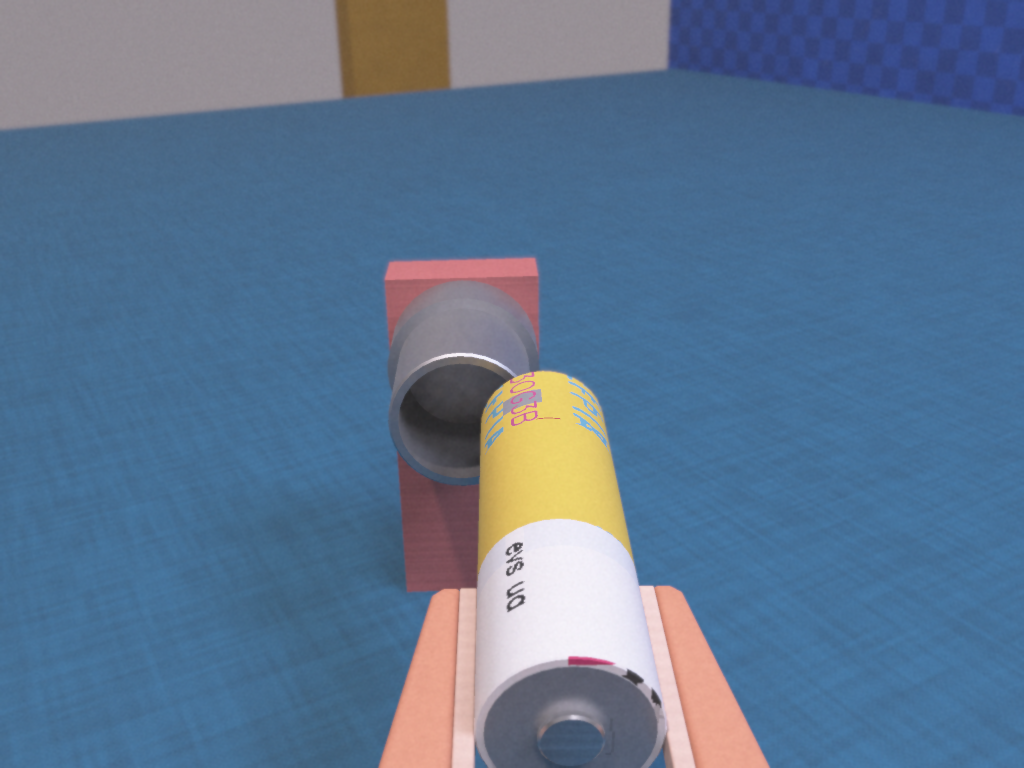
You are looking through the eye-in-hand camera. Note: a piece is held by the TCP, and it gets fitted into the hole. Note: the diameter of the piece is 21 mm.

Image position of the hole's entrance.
(461, 422)
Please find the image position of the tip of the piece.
(542, 425)
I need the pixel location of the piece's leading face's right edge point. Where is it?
(603, 423)
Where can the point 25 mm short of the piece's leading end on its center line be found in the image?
(549, 506)
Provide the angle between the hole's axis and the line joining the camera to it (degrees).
26°
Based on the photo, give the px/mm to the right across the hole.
5.8
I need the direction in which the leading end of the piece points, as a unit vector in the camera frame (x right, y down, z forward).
[-0.02, -0.44, 0.90]
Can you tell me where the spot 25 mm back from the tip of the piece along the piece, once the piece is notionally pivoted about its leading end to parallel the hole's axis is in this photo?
(552, 499)
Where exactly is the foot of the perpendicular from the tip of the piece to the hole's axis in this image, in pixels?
(461, 429)
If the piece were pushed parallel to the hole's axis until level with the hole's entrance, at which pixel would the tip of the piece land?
(541, 418)
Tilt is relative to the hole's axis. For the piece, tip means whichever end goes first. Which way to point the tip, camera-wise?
Away from the camera.
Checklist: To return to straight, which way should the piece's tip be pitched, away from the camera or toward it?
The tip should be pitched 3° away from the camera.
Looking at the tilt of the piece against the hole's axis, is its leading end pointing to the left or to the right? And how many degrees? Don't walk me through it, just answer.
Right, 1°
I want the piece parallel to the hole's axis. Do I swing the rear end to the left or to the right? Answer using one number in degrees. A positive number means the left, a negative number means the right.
-1
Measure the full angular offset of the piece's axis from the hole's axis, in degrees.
3°
